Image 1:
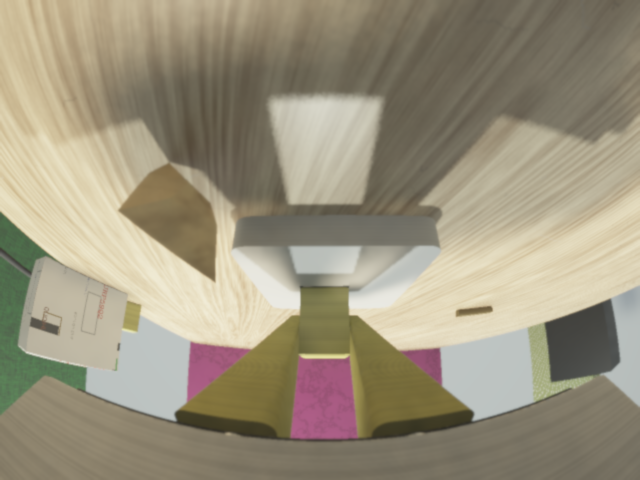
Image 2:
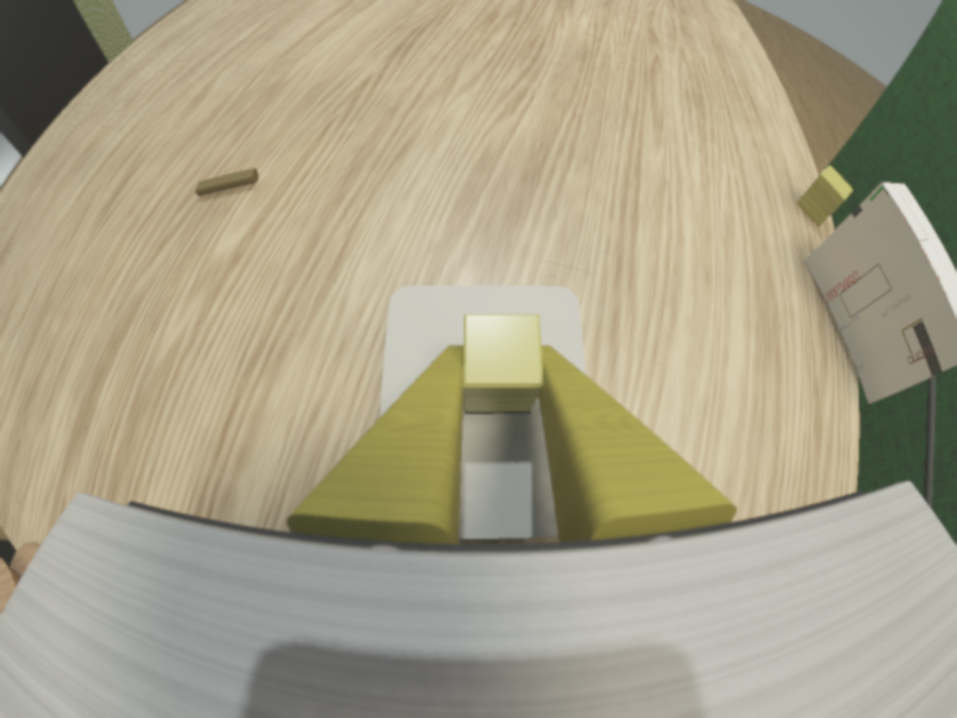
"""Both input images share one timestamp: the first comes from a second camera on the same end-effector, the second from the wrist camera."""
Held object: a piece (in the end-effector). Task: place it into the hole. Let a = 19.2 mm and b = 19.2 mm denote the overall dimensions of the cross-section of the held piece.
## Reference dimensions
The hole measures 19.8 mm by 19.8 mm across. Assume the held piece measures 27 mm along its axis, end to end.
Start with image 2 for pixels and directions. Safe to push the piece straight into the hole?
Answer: Yes. It's lined up and straight, so slide it straight in.
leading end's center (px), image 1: (324, 293)
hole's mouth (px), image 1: (324, 292)
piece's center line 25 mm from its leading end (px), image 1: (324, 351)
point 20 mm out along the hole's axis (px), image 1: (324, 338)
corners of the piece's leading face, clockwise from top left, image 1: (302, 287), (346, 287), (343, 298), (305, 298)
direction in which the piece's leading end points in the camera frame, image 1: [0.01, -0.90, 0.44]
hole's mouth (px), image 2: (497, 382)
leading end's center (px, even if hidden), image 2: (497, 381)
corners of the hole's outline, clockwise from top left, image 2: (465, 351), (528, 352), (531, 413), (465, 413)
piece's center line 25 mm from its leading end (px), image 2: (502, 351)
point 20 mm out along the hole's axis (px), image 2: (501, 359)
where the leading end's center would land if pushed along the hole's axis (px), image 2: (497, 381)
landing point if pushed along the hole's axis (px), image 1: (324, 292)
